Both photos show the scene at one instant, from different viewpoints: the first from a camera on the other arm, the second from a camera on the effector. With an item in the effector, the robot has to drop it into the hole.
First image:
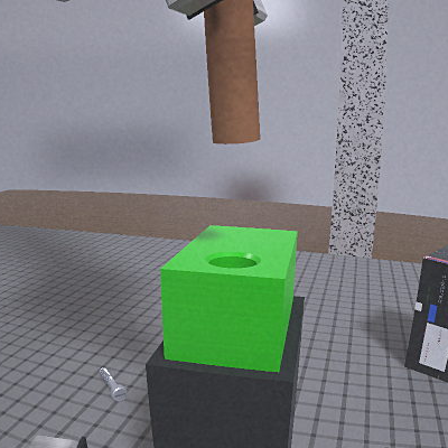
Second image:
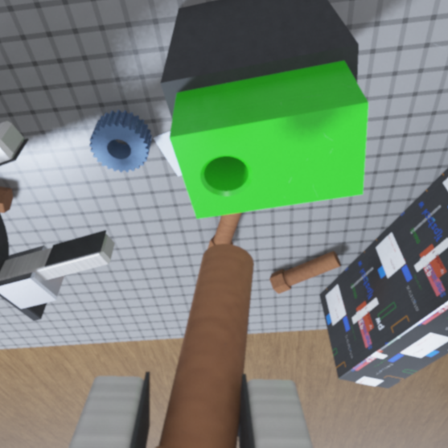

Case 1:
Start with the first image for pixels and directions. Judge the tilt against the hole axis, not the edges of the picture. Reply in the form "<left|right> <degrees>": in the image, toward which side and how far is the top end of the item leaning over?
left 5
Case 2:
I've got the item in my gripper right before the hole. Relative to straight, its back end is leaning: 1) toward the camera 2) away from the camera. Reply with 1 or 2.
1
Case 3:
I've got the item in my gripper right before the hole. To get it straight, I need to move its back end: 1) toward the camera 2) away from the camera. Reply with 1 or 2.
2
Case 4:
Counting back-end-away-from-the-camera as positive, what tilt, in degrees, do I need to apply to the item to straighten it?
6 degrees
